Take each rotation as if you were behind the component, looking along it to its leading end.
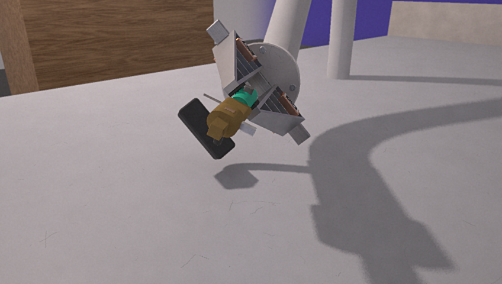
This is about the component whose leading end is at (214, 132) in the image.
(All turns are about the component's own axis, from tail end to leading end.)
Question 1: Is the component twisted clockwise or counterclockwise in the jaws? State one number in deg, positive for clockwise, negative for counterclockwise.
26
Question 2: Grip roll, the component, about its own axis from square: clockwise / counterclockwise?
clockwise
